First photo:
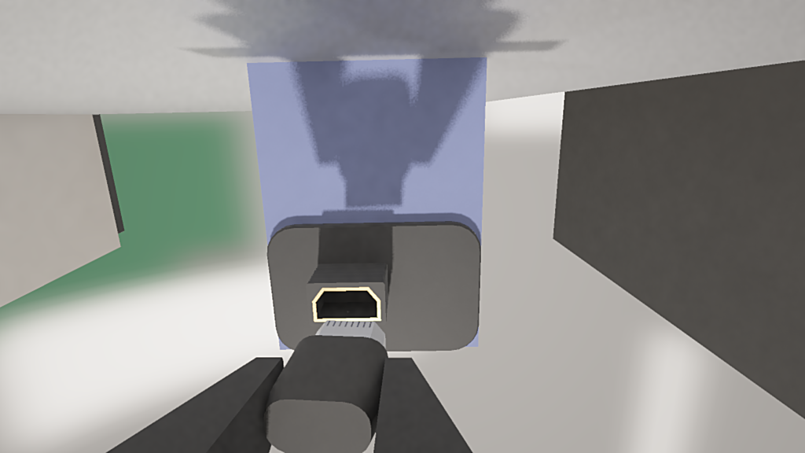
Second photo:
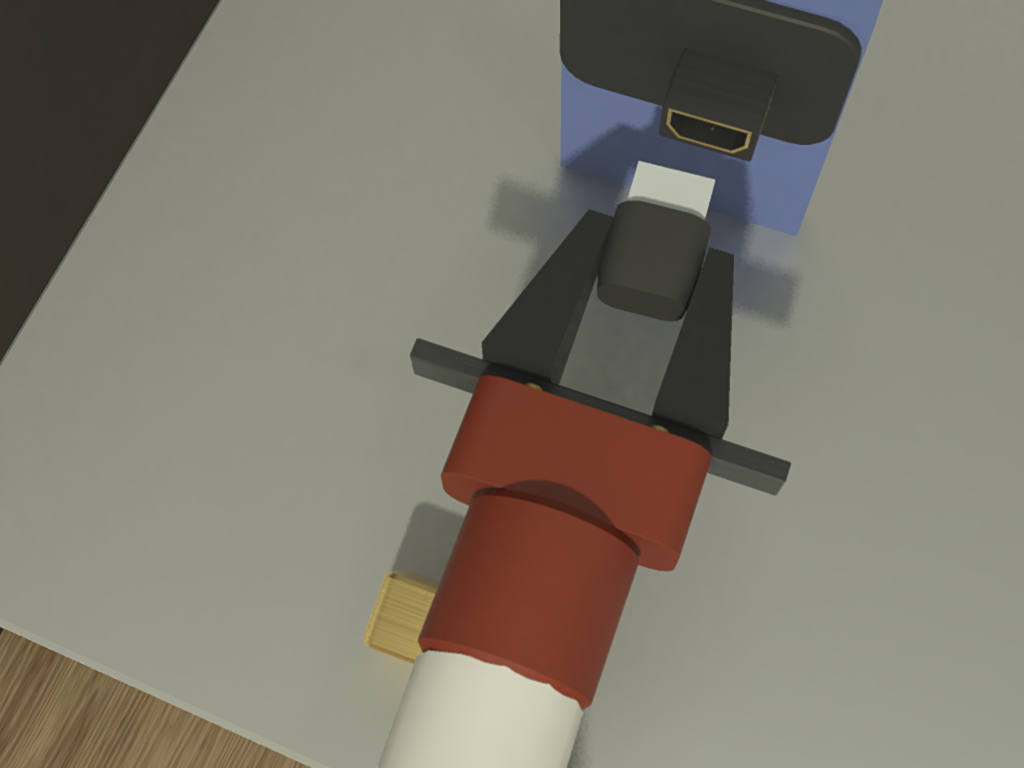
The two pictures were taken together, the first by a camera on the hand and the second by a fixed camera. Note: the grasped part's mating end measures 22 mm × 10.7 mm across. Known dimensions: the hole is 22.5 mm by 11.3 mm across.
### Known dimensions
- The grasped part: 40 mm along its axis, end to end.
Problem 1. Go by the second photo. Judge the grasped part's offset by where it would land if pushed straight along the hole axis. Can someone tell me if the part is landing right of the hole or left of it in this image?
It's landing left of it.
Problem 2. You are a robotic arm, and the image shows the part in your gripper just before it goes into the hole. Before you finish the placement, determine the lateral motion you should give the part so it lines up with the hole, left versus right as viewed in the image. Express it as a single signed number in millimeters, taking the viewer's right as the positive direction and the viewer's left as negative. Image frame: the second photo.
+4 mm
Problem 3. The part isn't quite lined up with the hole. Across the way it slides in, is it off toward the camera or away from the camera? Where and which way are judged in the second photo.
toward
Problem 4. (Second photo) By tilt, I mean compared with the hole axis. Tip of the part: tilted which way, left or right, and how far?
4° to the left
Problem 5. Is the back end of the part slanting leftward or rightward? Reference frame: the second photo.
It slants rightward.
